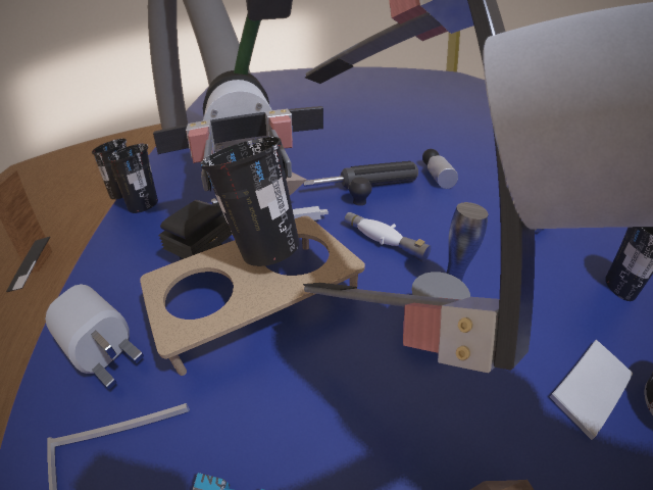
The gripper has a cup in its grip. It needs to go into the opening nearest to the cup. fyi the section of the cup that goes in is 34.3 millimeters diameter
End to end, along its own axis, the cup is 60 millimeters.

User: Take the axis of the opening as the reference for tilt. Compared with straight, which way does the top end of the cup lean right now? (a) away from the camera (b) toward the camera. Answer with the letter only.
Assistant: a

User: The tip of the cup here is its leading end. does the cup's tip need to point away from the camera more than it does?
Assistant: yes

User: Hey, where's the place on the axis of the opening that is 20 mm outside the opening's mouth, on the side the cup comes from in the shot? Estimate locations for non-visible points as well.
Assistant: [292, 224]

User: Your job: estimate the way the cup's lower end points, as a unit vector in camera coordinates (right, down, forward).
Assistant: [0.20, 0.83, 0.52]

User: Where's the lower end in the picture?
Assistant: [270, 248]

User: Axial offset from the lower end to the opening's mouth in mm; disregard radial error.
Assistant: 7 mm

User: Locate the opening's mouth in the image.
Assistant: [295, 252]

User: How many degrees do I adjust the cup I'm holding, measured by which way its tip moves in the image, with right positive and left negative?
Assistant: -9°

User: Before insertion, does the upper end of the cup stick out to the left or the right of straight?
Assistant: left

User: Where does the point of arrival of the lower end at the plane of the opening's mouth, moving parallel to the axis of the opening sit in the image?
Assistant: [272, 258]

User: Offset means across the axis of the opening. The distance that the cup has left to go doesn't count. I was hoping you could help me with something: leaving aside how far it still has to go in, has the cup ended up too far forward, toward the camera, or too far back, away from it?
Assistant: forward

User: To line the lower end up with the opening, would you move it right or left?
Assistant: right

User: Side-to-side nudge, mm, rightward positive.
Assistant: 14 mm

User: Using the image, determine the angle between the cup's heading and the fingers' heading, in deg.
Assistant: 81 deg
